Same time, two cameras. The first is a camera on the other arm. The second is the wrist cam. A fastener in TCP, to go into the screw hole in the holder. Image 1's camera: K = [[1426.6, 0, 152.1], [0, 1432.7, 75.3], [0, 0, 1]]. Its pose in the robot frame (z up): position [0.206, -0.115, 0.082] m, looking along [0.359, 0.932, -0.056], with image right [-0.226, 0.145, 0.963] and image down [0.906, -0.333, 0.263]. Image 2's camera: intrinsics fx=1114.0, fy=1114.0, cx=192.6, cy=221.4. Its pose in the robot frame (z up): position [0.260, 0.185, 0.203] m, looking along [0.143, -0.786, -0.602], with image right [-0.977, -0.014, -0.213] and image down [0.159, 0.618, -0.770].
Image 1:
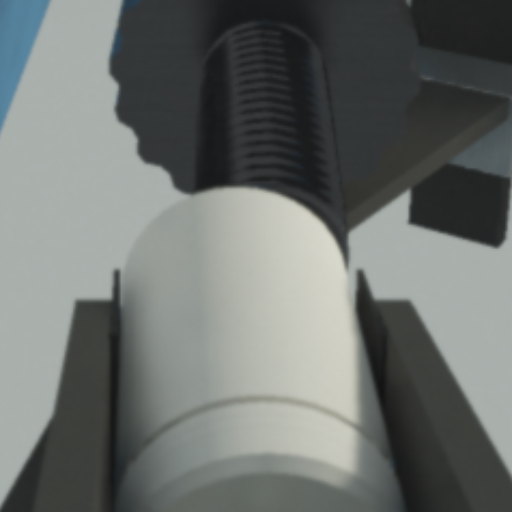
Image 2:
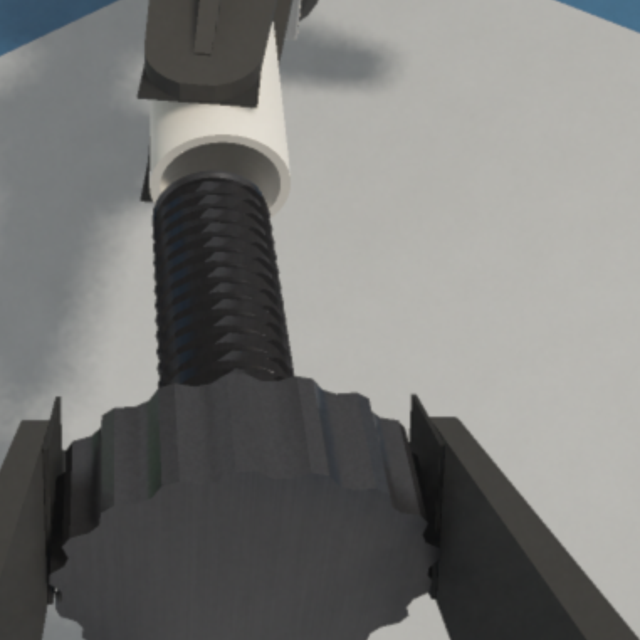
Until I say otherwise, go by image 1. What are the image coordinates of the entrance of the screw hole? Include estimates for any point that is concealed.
(233, 288)
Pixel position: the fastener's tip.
(268, 259)
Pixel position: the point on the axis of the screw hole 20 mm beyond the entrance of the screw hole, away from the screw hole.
(225, 207)
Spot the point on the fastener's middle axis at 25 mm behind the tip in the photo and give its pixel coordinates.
(266, 163)
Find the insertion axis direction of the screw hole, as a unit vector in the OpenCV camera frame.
[0.00, 0.37, -0.93]
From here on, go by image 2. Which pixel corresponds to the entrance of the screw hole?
(220, 186)
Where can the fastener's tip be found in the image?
(210, 212)
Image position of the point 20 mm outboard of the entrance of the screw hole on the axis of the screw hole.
(224, 272)
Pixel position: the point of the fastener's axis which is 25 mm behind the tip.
(220, 324)
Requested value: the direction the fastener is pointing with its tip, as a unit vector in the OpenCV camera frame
[-0.05, -0.68, 0.73]
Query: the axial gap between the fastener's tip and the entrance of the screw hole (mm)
10.8 mm
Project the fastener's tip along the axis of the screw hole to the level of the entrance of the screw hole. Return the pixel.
(208, 167)
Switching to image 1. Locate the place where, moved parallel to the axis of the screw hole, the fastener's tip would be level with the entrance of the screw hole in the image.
(276, 306)
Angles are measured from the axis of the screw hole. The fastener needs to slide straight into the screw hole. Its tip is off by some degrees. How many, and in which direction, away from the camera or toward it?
2 degrees, away from the camera.
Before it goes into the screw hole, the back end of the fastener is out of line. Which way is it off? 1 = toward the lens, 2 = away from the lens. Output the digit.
1
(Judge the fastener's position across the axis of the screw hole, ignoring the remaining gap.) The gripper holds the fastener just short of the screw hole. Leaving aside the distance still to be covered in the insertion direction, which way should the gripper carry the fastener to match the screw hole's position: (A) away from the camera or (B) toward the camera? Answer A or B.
B
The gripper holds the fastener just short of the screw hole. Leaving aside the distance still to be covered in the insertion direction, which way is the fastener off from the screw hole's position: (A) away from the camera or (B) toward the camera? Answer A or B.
A
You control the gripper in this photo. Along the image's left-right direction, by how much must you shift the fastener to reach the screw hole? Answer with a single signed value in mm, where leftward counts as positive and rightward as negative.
+4.4 mm
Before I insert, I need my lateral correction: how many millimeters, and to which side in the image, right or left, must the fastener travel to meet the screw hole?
4.4 mm, left
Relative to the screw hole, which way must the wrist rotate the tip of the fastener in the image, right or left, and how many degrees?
Right, 4 degrees
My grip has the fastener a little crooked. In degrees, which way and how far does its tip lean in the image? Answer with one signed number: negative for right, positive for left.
4°
